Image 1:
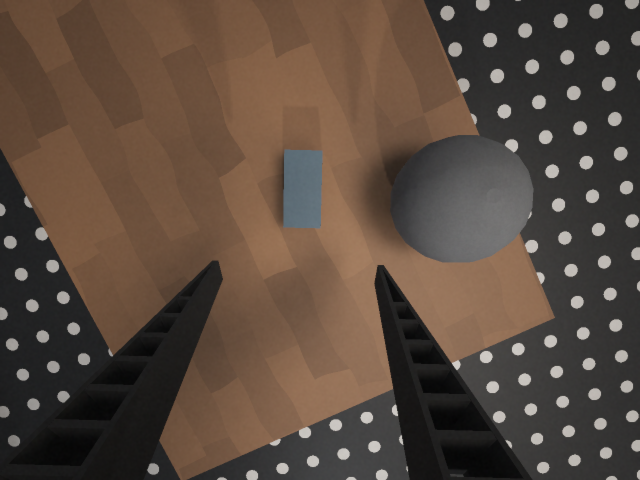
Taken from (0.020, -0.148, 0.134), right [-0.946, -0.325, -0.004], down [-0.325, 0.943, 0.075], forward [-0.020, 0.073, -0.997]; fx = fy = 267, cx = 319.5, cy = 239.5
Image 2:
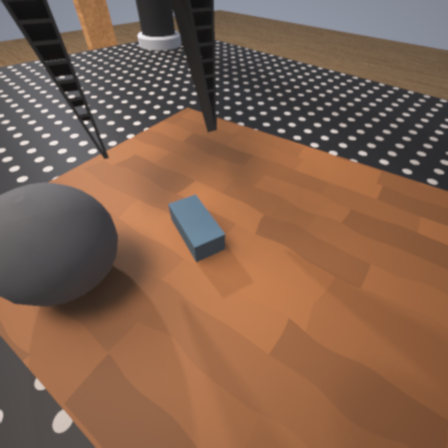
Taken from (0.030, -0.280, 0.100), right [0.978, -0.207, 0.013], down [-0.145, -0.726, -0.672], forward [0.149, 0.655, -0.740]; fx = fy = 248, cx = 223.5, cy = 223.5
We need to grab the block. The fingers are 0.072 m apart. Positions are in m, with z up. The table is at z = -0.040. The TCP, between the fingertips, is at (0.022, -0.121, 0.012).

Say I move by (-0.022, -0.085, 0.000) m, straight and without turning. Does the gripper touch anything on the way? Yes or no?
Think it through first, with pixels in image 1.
Path of the gripper's tip: (298, 272) to (407, 109)
Height above the table: 0.052 m to 0.052 m
After 0.033 m, a finger hits the ball at (421, 219).
Answer: Yes

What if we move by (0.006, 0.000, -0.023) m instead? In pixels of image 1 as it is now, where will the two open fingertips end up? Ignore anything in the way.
(226, 258) and (357, 262)

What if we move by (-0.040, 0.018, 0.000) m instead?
(289, 333) and (442, 338)

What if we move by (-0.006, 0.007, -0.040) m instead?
(251, 271) and (368, 274)

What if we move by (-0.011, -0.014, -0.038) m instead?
(268, 242) and (387, 245)

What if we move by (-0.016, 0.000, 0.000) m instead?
(252, 281) and (407, 285)

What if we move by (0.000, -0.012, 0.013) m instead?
(217, 247) and (392, 252)

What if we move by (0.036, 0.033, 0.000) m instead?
(127, 310) and (280, 315)

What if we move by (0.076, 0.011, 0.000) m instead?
(57, 239) and (212, 243)
